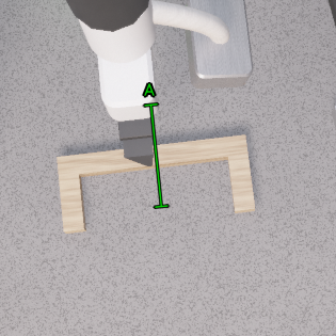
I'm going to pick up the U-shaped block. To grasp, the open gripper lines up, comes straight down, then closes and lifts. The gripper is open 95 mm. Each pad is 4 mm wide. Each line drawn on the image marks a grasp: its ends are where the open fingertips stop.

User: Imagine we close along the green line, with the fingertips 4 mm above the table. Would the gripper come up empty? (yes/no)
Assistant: no
